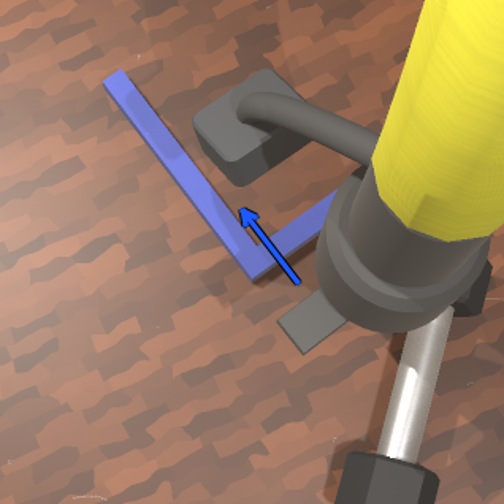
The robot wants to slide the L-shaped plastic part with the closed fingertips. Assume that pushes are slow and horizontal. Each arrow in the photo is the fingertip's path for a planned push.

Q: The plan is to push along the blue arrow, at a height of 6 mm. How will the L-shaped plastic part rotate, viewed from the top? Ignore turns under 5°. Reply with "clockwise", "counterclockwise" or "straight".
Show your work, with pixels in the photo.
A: The push goes from [297, 282] to [243, 210].
In the photo, it goes mostly up.
The center of mass is at [225, 190].
The push's line passes through the center of mass.
Pushing up, through the center of mass, slides it with almost no turn.
Answer: straight
